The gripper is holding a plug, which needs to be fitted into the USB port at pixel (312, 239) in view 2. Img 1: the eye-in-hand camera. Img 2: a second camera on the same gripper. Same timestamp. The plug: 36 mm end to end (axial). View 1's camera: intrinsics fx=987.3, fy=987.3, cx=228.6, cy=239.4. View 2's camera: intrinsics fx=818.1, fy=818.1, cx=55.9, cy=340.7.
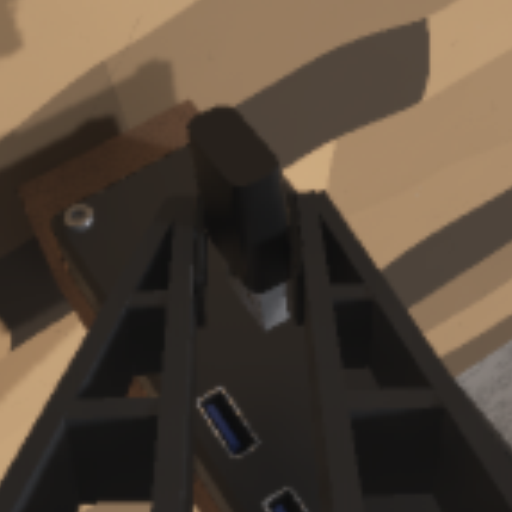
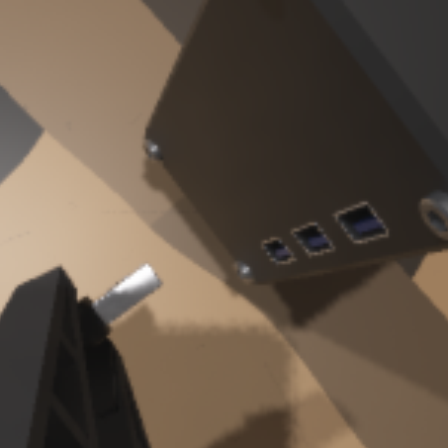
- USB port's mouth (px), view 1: (227,422)
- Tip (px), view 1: (257,299)
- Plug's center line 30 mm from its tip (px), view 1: (236,174)
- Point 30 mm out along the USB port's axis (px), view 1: (213,345)
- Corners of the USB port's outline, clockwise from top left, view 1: (197,402), (220,388), (258,443), (234,458)
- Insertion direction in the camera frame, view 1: [0.07, 0.54, 0.84]
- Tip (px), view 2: (154,272)
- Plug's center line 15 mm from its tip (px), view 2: (84,323)
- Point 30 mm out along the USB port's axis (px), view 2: (168,349)
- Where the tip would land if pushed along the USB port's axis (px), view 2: (261,190)
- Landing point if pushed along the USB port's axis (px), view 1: (263,362)

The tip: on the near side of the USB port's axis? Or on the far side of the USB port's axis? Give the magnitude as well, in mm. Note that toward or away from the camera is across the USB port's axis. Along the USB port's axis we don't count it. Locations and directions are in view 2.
Far side, 5 mm

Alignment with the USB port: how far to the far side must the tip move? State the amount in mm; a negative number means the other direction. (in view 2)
-5

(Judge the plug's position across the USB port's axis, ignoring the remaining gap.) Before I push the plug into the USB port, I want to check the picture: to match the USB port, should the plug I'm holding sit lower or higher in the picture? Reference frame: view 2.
lower

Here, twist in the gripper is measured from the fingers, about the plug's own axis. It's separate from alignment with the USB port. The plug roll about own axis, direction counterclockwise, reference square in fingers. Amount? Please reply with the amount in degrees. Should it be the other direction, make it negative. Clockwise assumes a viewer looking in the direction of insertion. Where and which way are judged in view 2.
28.7

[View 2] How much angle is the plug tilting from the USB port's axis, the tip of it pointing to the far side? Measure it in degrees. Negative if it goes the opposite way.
-6.2

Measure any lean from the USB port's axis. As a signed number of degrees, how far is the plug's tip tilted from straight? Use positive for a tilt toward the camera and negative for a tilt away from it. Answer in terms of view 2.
+6.2°
